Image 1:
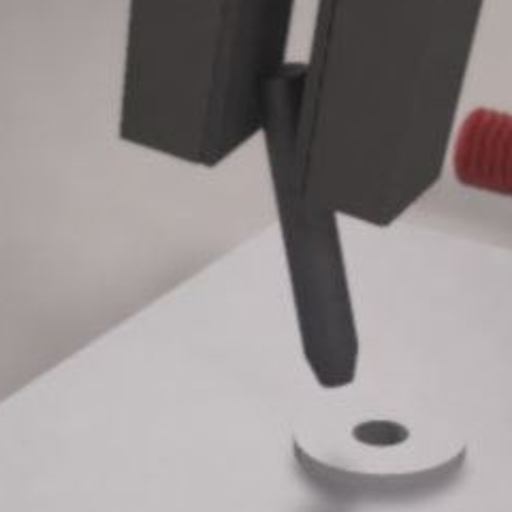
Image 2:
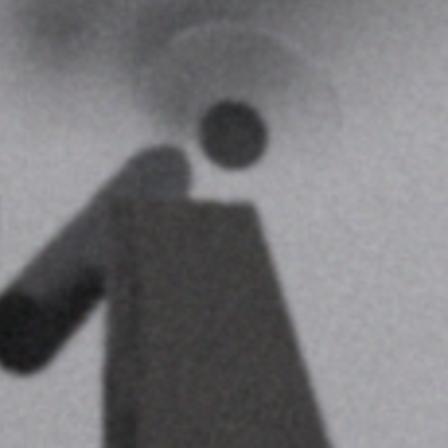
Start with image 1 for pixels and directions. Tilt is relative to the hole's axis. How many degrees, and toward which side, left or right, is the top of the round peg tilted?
11 degrees, left
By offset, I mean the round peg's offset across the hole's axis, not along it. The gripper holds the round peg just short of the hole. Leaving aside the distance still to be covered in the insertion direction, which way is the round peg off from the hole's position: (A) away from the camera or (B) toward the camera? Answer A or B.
A
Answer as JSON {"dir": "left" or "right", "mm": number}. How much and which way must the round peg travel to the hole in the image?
{"dir": "right", "mm": 4.2}
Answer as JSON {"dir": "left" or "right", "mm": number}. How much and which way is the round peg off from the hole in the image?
{"dir": "left", "mm": 4.2}
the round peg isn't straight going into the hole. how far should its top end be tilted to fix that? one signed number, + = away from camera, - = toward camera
-5°
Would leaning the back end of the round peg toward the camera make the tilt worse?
No
